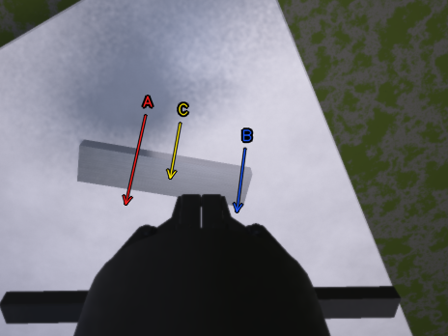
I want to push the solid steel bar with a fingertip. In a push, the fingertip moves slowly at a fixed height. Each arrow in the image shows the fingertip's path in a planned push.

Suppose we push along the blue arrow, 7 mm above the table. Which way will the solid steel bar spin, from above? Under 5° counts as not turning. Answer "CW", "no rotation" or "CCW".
CW
